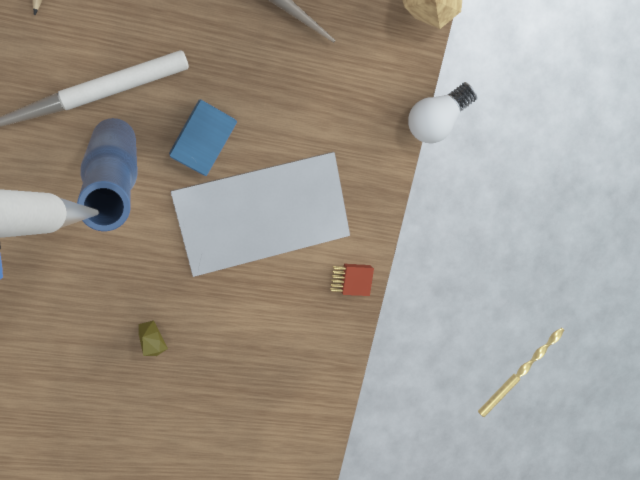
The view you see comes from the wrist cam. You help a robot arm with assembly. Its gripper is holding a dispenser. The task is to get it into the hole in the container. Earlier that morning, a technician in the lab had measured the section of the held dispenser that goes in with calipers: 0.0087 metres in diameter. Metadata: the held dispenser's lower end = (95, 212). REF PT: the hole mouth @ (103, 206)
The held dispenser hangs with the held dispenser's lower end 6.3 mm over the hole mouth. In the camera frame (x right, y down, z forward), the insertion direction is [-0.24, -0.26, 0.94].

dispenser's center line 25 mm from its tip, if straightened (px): (91, 234)

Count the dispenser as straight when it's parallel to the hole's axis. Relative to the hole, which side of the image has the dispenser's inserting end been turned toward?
Right

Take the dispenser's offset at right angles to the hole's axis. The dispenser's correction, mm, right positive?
2.2 mm
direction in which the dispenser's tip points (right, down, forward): [-0.05, -0.04, 1.00]
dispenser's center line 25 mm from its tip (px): (71, 212)
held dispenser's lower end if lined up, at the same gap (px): (103, 211)
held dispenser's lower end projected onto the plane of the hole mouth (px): (96, 207)

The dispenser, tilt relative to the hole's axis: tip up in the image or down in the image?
down

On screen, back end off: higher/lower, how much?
Higher, 13°
